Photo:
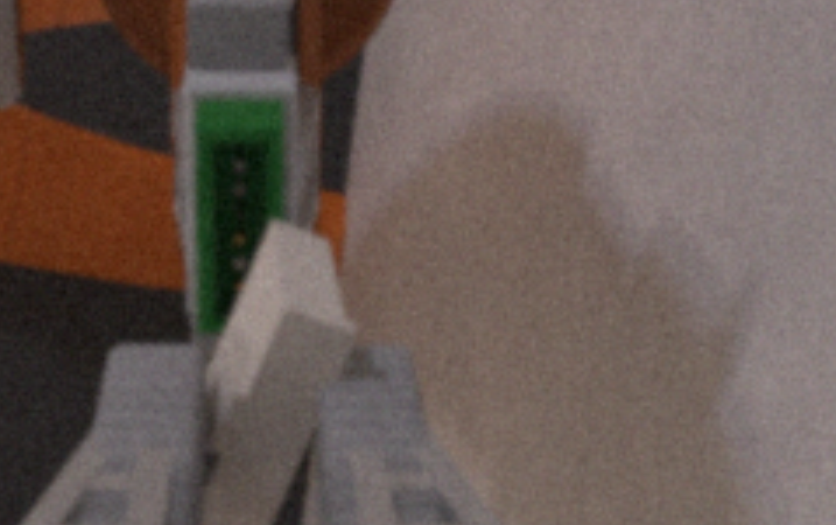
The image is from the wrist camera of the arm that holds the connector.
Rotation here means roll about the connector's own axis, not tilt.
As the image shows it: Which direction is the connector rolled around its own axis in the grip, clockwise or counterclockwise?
clockwise
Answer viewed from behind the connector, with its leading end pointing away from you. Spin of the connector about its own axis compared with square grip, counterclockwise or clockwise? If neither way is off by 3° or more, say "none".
clockwise
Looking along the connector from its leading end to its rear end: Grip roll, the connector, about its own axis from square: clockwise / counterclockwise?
counterclockwise
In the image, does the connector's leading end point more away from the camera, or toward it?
away
